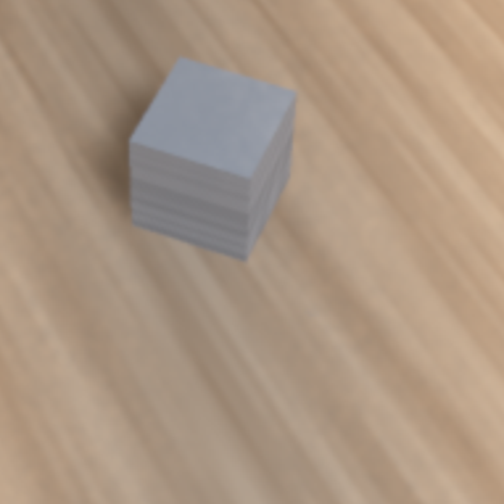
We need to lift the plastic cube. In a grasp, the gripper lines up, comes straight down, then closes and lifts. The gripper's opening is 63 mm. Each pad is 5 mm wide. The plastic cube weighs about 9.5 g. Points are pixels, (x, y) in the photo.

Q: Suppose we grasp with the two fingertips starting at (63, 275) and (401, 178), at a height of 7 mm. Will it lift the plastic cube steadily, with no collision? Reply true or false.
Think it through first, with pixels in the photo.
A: Way in: clear.
The fingers overlap it by 15 mm from their tips.
They meet a corner or a slope.
That's too steep for friction to hold.
Answer: false
